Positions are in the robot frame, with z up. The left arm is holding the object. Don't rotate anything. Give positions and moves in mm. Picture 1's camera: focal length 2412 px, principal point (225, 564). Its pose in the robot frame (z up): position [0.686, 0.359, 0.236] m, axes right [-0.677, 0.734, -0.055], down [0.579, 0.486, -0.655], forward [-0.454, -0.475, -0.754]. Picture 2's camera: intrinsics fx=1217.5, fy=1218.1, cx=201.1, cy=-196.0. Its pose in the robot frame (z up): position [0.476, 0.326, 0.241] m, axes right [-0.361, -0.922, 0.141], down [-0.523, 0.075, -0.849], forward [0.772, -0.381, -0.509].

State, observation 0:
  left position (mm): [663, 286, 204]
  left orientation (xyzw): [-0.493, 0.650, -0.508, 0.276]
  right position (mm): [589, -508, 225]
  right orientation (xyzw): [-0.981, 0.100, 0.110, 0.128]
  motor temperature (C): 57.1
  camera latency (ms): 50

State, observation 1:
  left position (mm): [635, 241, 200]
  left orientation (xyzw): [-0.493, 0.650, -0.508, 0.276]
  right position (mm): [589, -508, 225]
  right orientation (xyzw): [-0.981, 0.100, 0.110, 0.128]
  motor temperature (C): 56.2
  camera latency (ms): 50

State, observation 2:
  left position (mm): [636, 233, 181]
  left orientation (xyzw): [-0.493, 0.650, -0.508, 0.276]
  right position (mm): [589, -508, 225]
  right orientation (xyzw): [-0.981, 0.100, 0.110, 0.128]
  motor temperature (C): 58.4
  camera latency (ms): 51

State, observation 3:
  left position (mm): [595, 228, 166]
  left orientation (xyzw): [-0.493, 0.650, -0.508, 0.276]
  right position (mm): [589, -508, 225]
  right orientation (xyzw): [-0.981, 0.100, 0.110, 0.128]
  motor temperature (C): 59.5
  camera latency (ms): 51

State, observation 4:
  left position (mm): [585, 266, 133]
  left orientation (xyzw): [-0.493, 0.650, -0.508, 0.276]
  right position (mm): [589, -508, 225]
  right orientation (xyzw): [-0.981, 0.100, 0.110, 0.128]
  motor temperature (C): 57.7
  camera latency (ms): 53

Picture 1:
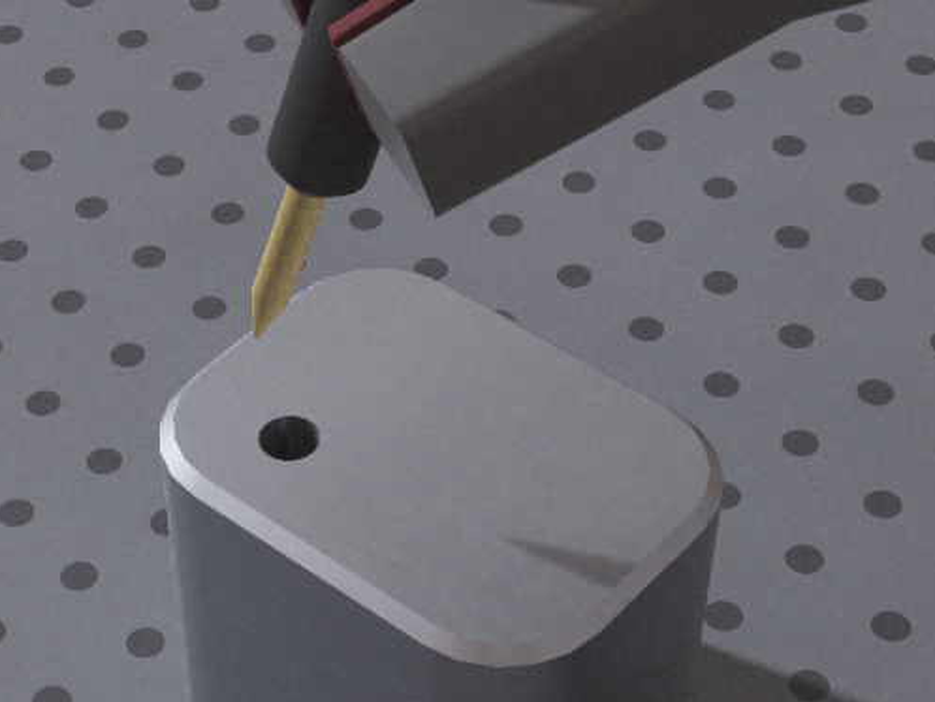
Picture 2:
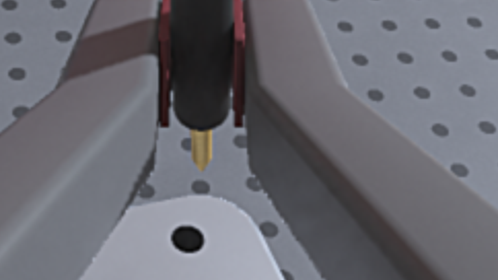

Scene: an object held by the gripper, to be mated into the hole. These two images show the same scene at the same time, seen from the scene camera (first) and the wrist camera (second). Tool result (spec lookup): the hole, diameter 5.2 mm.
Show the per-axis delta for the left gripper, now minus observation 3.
[-10, 38, -33]

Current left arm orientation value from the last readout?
[-0.493, 0.650, -0.508, 0.276]

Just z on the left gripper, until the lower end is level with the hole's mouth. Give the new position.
[585, 266, 121]

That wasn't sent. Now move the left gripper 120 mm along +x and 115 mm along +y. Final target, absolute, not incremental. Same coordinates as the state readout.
[705, 381, 133]
